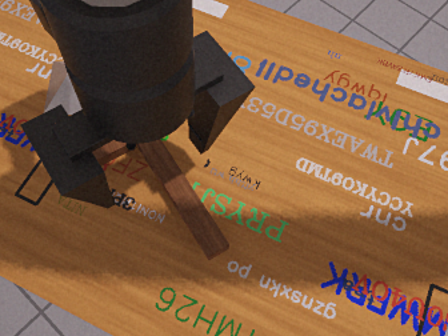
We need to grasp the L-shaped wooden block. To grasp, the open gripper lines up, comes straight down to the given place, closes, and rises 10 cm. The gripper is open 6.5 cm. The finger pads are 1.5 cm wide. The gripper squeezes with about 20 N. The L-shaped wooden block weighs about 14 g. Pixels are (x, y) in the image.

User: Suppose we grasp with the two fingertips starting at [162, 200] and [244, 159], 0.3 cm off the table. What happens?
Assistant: It's held firmly, and lifts cleanly.
